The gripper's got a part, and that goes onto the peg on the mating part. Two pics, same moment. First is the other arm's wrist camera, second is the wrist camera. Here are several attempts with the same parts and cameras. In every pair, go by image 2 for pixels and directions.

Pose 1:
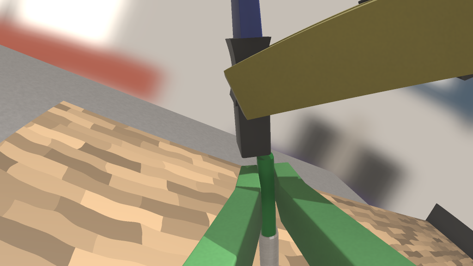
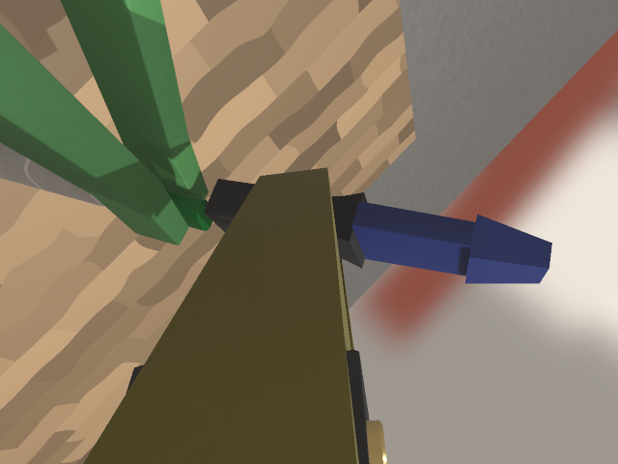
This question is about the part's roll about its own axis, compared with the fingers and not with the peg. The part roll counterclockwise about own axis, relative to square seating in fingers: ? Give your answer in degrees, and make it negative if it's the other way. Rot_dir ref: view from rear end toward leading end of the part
+19
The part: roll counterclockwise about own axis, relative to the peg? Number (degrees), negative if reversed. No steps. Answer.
+8
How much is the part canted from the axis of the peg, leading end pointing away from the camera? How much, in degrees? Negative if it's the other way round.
+9
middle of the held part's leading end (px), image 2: (223, 208)

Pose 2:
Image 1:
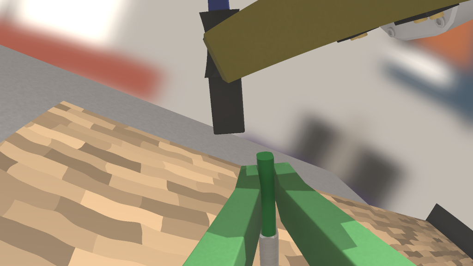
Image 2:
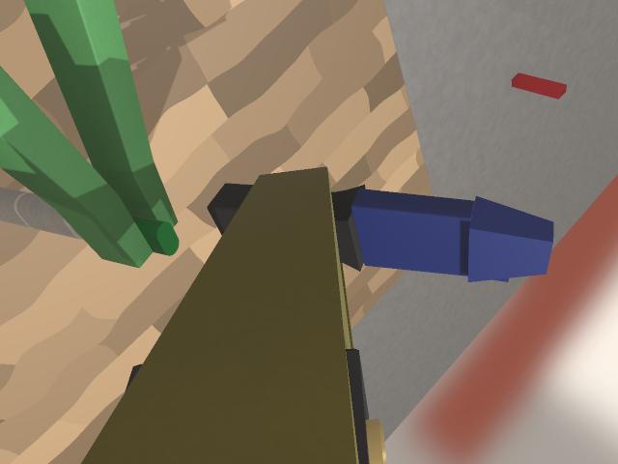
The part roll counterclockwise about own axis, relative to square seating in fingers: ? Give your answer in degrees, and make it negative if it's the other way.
0
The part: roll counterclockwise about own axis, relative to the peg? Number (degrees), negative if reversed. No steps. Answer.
+1
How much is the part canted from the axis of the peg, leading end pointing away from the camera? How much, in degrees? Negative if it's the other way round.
+4
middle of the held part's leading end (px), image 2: (226, 214)

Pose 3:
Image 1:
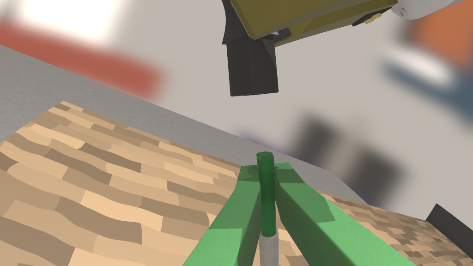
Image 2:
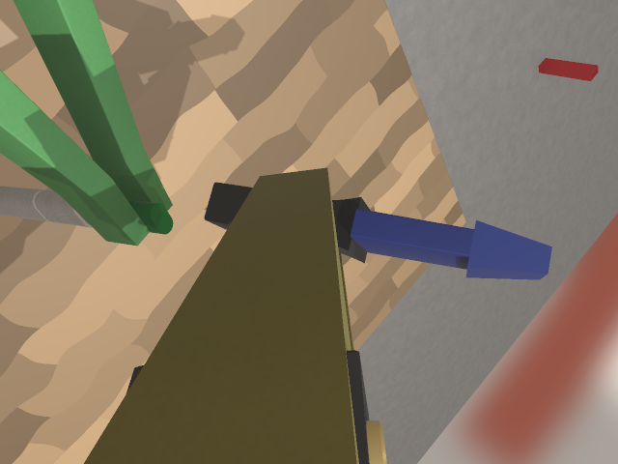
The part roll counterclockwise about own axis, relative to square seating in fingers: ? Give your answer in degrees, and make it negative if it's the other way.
+31
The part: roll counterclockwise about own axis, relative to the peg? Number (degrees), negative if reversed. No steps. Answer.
+31
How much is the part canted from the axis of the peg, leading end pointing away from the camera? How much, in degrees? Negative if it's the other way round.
-4
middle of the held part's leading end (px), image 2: (223, 208)

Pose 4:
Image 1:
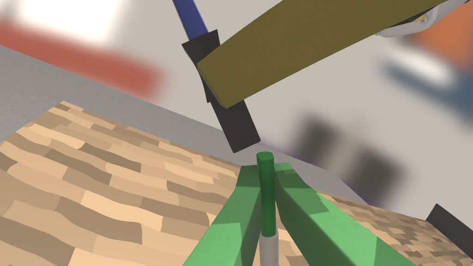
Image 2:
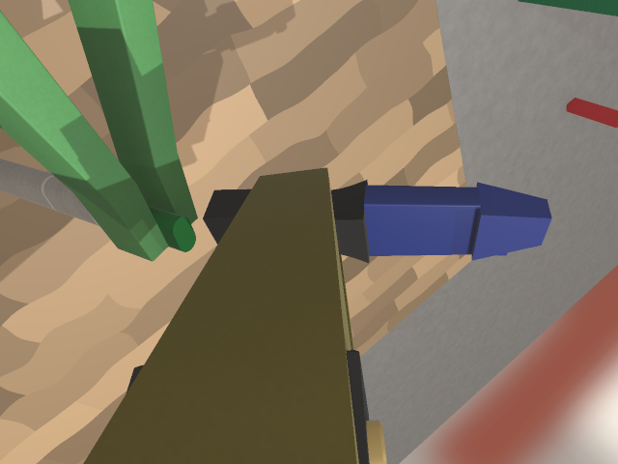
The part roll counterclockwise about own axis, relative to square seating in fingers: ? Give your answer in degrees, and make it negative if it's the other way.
+5
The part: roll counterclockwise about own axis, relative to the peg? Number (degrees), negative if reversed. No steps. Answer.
+9
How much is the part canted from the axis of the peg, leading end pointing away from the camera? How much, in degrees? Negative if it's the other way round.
-11
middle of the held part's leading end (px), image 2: (218, 222)

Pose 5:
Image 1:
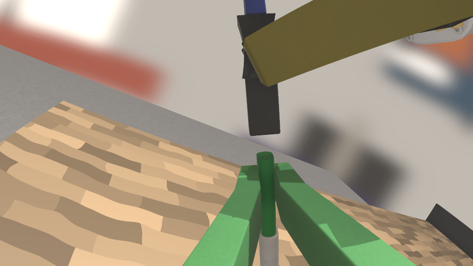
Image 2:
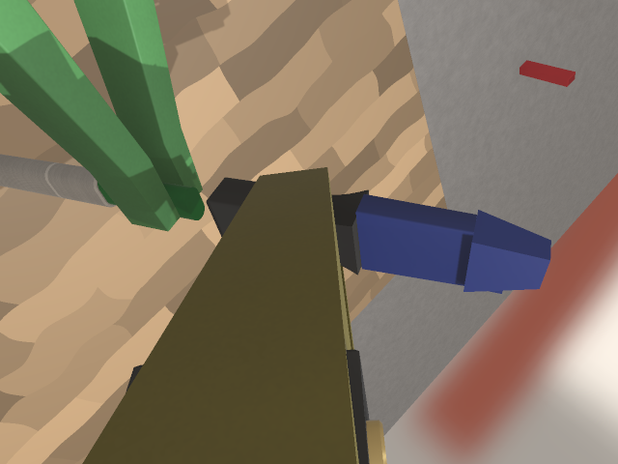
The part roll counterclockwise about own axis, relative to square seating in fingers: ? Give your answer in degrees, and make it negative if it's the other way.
0
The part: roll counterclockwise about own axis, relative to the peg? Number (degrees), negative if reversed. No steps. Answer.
0
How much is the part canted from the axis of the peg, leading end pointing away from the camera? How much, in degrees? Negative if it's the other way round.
0
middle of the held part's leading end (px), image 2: (223, 209)

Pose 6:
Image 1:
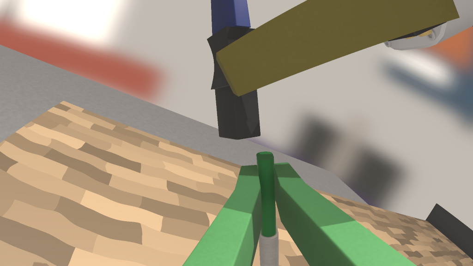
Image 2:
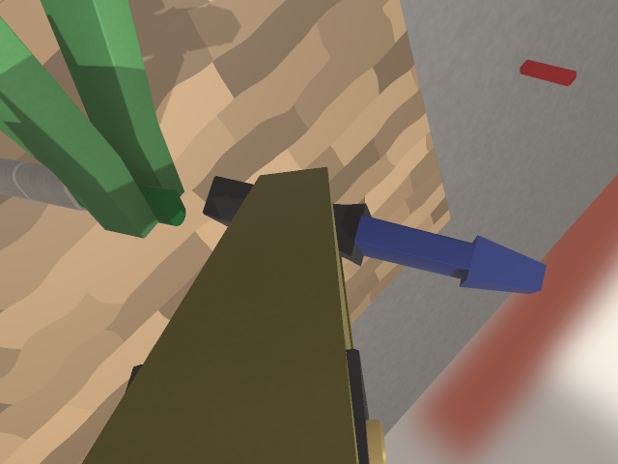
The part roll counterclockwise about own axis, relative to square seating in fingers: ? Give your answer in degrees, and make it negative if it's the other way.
+31
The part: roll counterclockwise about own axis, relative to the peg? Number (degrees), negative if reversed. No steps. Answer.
+31
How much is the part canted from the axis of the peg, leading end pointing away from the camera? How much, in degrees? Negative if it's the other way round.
-5
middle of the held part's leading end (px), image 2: (220, 202)
